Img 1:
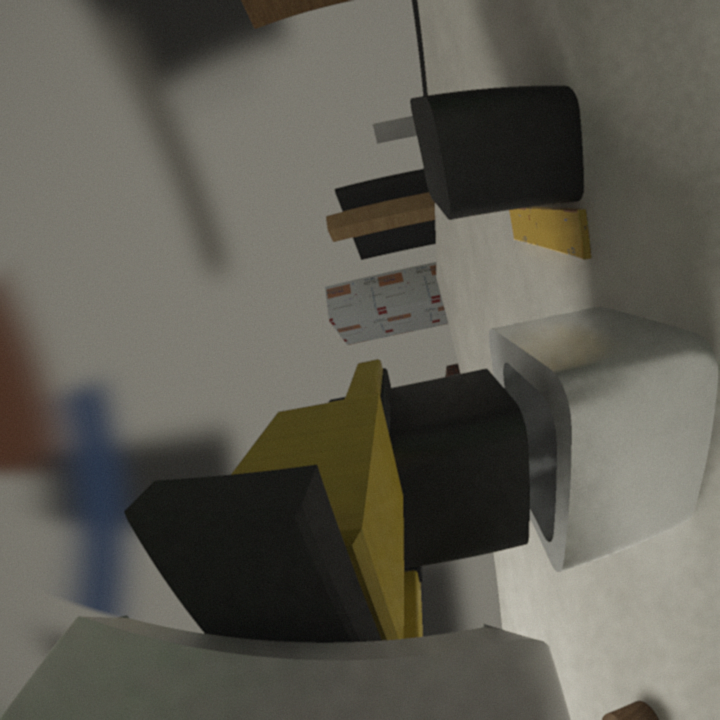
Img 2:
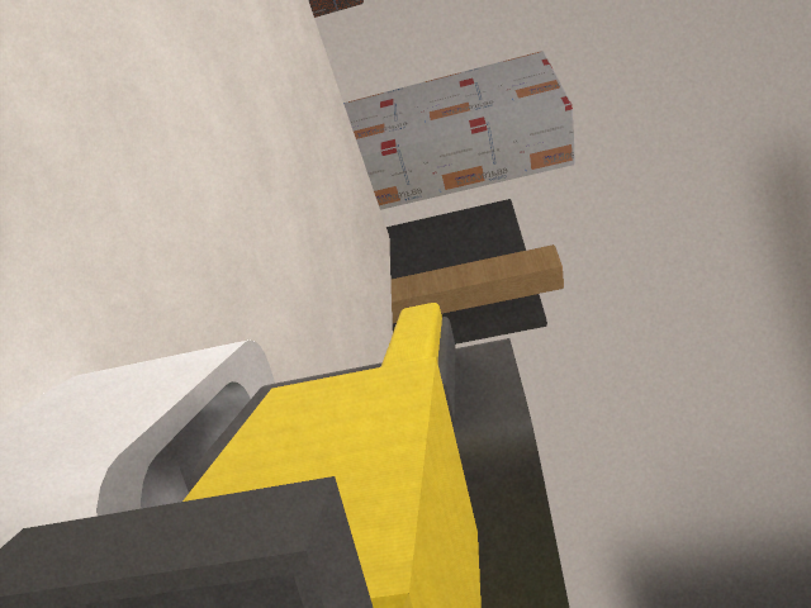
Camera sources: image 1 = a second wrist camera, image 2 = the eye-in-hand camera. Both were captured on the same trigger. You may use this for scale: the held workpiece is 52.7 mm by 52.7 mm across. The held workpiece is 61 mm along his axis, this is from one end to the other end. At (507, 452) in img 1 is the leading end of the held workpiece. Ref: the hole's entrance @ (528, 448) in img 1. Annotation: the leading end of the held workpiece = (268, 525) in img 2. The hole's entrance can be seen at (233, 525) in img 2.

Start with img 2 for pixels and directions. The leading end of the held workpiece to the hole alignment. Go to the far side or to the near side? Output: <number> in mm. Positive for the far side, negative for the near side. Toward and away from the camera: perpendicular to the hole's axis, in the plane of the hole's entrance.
+0.2
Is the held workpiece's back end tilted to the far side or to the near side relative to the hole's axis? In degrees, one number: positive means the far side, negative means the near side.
0
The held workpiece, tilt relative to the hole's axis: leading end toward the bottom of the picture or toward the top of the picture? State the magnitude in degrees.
0 degrees
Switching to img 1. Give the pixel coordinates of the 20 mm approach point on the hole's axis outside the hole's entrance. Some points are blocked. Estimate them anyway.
(475, 461)
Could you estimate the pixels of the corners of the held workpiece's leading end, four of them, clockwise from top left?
(482, 362), (526, 415), (528, 555), (494, 474)
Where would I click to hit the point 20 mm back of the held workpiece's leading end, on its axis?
(452, 464)
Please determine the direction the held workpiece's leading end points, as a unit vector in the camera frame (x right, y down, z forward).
[0.97, -0.20, -0.14]
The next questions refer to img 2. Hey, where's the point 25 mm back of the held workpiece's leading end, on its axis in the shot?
(375, 508)
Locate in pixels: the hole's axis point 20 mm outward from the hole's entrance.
(317, 511)
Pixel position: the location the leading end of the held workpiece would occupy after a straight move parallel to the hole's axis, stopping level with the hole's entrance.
(233, 530)
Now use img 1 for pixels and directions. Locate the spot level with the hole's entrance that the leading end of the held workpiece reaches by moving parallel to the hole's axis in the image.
(528, 447)
